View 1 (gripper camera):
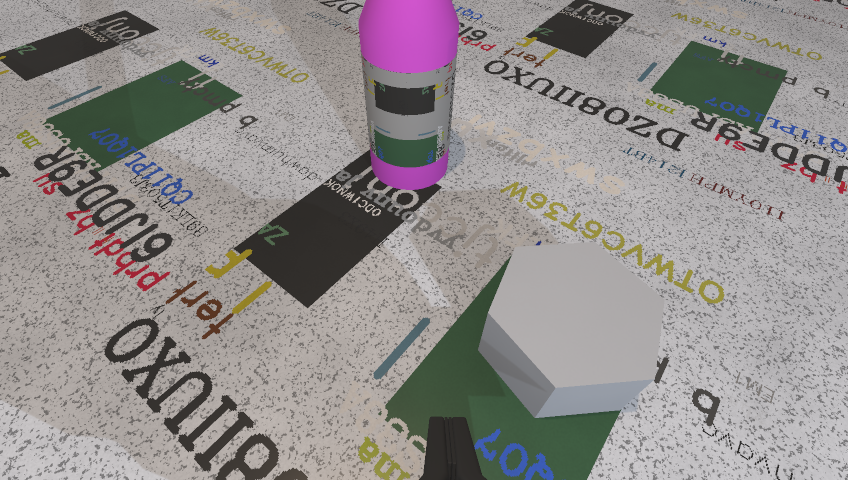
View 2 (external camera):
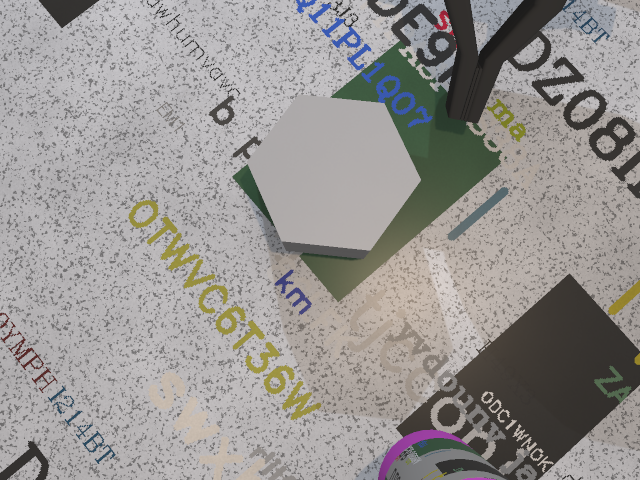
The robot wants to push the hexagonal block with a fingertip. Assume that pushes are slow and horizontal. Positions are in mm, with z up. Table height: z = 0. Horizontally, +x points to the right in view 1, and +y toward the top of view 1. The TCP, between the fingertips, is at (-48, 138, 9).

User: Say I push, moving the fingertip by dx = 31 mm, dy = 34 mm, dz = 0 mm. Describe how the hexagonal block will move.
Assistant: It slides, and turns clockwise by about 10° (seen from above).
